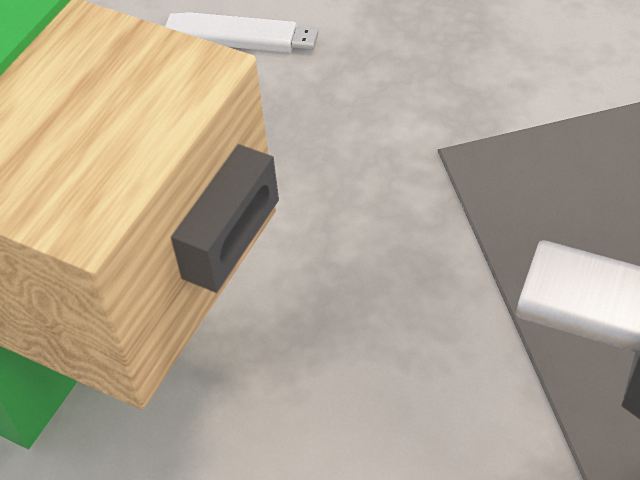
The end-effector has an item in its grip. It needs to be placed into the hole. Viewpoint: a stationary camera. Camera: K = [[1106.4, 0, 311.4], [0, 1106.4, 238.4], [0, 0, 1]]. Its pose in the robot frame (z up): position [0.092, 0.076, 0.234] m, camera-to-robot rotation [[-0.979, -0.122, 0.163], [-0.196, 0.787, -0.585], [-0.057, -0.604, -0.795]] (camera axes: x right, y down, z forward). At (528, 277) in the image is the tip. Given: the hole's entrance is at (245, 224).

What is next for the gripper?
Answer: Swing the item's back end 4 degrees toward the bottom of the picture and 3 degrees nearer to the camera, pivoting on its tip. Shift the item 8.8 mm toward the bottom of the picture and 4.9 mm nearer to the camera. Then push it straight in.

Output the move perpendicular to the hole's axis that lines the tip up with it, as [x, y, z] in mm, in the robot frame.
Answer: [2.8, 9.6, -0.8]

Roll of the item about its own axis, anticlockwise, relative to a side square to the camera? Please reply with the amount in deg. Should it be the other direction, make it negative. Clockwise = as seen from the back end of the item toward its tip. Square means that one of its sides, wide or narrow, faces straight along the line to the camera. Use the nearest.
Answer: -36

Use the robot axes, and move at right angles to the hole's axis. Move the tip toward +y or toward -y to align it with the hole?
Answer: +y

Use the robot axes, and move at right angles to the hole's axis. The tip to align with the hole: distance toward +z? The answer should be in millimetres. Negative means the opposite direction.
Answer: -0.8
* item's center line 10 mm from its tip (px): (584, 293)
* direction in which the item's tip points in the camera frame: [-0.93, -0.27, 0.26]
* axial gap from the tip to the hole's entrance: 51.4 mm
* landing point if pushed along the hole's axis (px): (270, 183)
